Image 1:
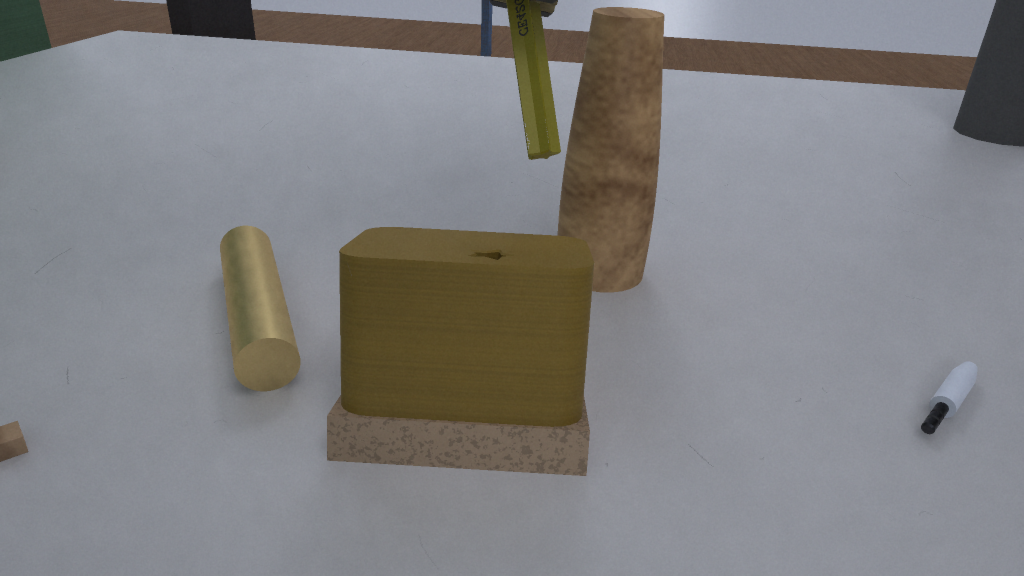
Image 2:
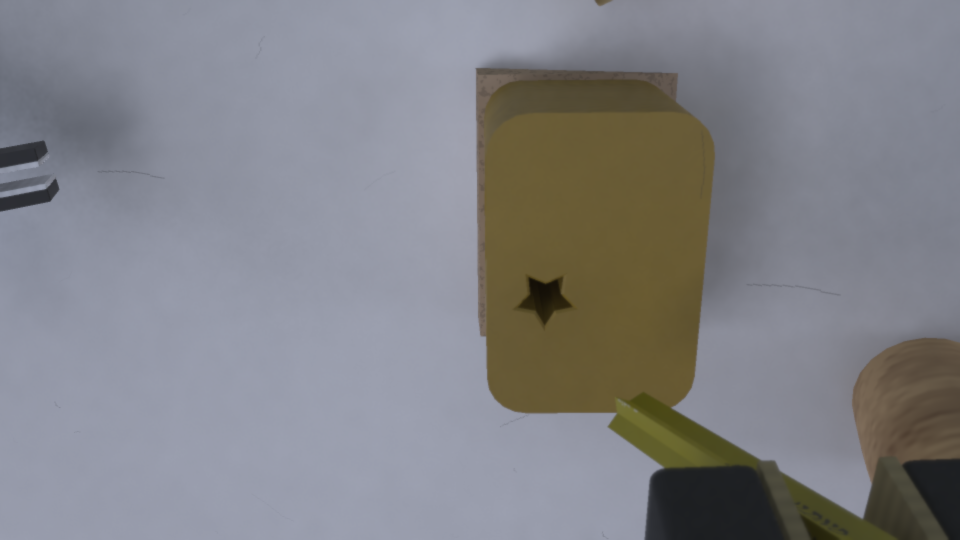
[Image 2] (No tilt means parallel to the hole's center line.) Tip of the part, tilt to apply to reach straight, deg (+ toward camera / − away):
6.4°

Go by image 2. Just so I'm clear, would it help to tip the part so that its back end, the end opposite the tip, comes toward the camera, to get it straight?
No

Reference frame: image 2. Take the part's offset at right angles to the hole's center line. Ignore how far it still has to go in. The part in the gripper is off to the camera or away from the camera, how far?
Away from the camera, 15.0 mm.

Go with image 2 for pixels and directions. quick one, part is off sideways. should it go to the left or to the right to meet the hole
to the left

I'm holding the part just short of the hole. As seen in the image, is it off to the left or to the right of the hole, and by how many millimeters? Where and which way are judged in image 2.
To the right, 9.6 mm

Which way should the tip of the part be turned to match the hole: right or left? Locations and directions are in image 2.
Right

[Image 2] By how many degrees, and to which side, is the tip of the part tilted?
20.4° to the left

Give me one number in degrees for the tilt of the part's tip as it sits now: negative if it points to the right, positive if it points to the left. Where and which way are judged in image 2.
+20.4°
